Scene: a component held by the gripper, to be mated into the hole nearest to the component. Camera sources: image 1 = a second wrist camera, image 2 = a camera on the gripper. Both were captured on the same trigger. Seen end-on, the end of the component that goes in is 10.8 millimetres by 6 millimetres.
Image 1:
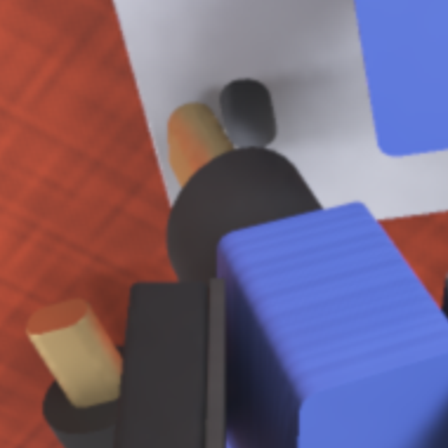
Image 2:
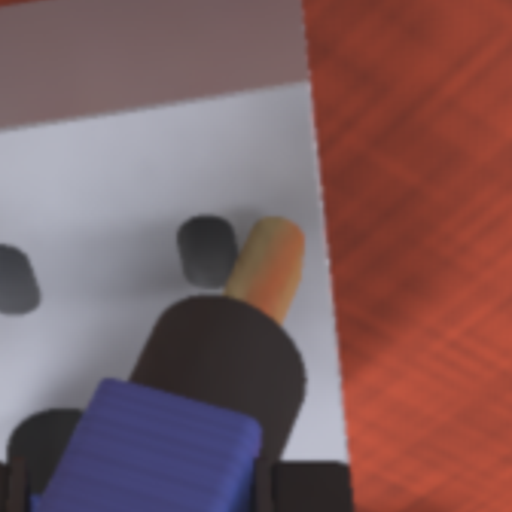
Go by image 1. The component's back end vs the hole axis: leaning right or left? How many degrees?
Right, 20.2°
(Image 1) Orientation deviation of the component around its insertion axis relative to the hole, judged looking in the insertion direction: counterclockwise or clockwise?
clockwise
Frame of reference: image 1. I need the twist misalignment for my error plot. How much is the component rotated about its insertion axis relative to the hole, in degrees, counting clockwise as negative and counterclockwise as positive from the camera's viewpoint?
-10.5°
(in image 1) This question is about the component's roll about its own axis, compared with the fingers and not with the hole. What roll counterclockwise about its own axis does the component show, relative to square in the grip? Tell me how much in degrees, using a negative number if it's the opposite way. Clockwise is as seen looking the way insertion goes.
0.2
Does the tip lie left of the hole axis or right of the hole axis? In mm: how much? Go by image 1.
Left, 7.2 mm
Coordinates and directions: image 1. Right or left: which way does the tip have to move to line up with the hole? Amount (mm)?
Right, 7.2 mm
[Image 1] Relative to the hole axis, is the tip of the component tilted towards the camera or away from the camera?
Away
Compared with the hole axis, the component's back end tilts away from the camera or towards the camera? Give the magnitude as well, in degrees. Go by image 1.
Towards, 1.9°
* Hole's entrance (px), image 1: (248,115)
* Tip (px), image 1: (190,136)
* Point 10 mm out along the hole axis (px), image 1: (249,166)
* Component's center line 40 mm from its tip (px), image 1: (321,375)
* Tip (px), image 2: (277,252)
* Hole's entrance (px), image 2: (208,253)
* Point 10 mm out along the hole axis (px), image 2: (211,321)
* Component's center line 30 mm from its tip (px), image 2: (185,465)
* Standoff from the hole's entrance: 1.9 mm
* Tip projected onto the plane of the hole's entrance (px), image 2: (276,239)
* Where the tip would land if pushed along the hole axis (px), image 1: (190,127)
